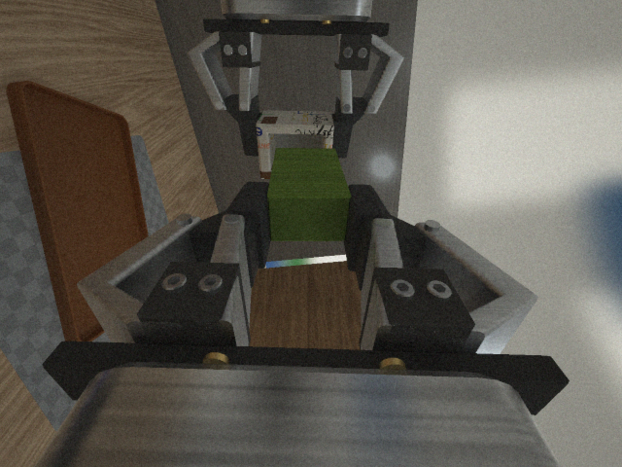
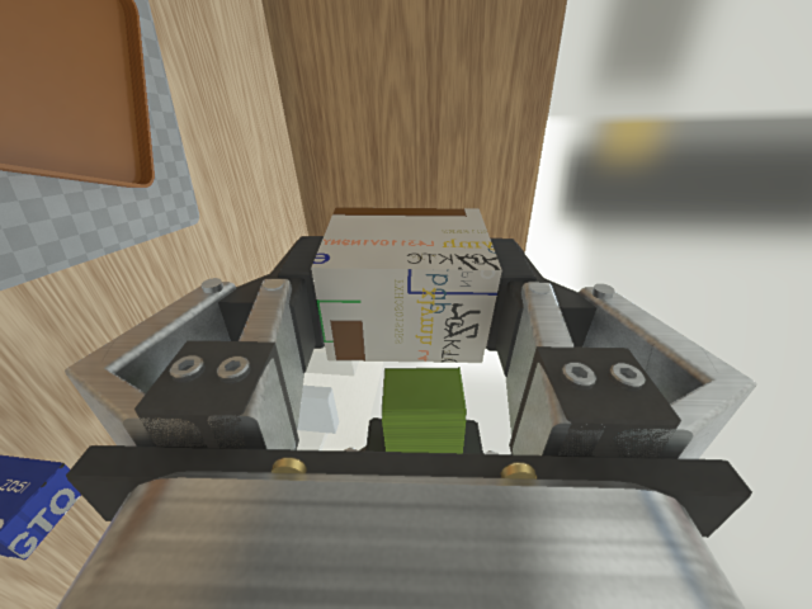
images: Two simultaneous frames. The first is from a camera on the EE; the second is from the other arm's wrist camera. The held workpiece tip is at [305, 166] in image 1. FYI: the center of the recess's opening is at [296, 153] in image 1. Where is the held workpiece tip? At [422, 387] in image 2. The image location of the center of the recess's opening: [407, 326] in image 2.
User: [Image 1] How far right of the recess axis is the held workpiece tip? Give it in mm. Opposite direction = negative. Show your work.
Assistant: Tip at [305, 166], recess at [296, 153]
Gap along the axis ≈ 28.8 mm
Pushed straight in, it lands at [306, 148]
Its miss has a component of 9.3 px right
Scale that way ≈ 1.54 px/mm
Offset = 9.3 / 1.54 = 6.0 mm
=> +6.0
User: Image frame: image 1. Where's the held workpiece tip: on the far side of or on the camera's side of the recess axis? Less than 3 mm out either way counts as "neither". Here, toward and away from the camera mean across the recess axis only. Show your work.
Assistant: Image 1: tip at [305, 166], recess at [296, 153]
Image 2: tip at [422, 387], recess at [407, 326]
Let g be the gap along the axis, d the offset away from image 1's camera, and s the offset to the right in image 1
s ≈ 6.0 mm
In image 1 it looks 6.2 mm out along the axis: 0.36 g + 0.93 d - 0.04 s = 6.2
In image 2 it looks 23.8 mm out along the axis: 0.74 g - 0.67 d - 0.06 s = 23.8
Solving: g = 28.8 mm, d = -4.2 mm
=> Camera's side
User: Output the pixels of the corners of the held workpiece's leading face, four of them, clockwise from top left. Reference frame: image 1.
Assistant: [277, 148], [333, 149], [331, 183], [278, 183]
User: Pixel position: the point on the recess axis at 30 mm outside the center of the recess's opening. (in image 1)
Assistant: [293, 173]
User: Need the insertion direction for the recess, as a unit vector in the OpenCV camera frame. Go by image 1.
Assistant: [0.02, -0.58, 0.82]
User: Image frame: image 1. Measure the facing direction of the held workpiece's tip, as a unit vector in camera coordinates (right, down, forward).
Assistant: [-0.03, -0.57, 0.82]
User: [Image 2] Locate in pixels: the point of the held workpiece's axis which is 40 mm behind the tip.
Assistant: [423, 443]
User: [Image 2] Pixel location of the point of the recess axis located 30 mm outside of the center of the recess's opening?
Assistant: [406, 381]
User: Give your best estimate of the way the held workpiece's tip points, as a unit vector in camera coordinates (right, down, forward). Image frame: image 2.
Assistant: [-0.05, -0.81, -0.59]
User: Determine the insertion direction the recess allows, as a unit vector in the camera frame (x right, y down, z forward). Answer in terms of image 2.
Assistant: [0.00, -0.80, -0.60]
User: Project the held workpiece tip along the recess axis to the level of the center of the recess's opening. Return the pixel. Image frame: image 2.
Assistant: [426, 333]
